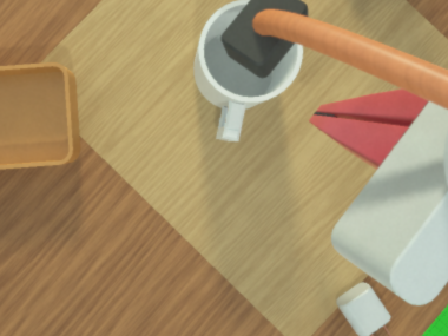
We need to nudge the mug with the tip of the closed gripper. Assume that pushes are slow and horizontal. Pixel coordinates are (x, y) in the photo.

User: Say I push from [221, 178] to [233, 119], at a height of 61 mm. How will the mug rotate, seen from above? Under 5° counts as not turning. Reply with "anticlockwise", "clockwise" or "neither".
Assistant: neither
